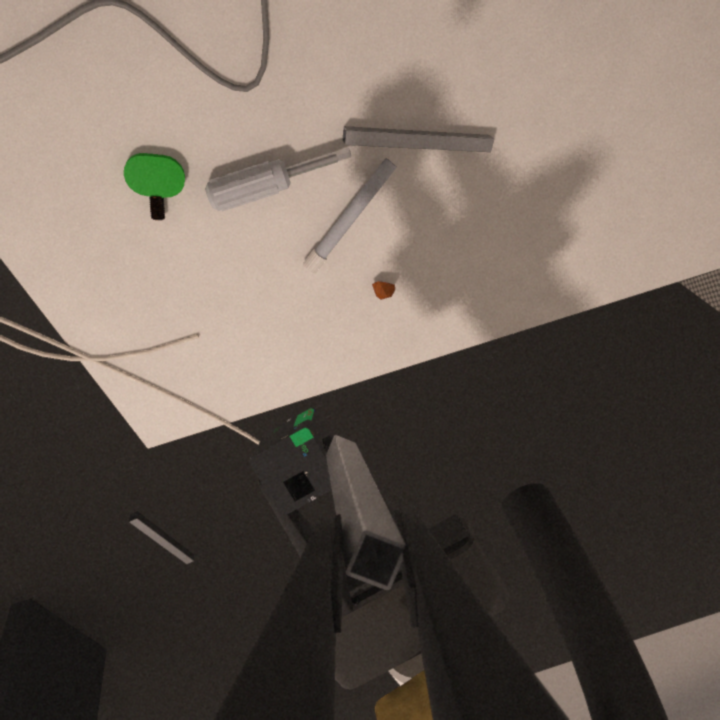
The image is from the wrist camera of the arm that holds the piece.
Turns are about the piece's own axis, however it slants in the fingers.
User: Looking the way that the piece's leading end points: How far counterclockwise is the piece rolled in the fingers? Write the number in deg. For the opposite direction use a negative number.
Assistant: -27

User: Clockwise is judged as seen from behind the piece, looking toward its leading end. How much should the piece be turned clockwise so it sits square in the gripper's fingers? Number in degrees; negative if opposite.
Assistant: -27

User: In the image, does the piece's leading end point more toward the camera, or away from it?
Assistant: Away

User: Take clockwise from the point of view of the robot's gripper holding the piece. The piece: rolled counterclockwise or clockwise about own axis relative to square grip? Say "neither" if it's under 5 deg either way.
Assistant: Clockwise
